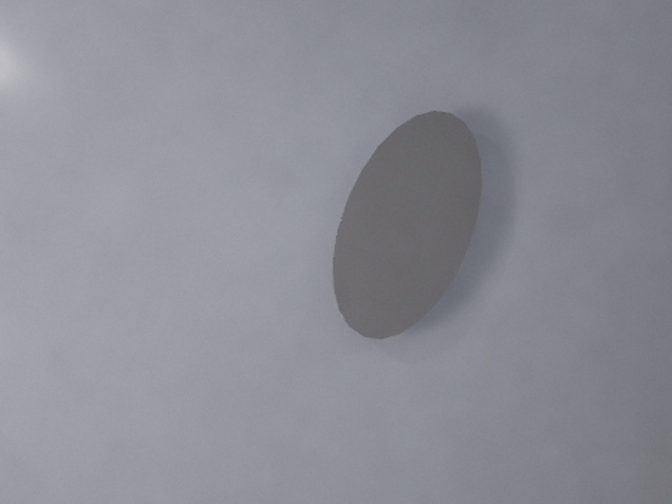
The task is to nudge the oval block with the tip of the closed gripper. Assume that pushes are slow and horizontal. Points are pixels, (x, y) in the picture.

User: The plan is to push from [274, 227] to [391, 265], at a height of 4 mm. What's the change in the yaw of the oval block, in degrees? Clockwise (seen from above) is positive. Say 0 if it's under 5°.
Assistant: -25
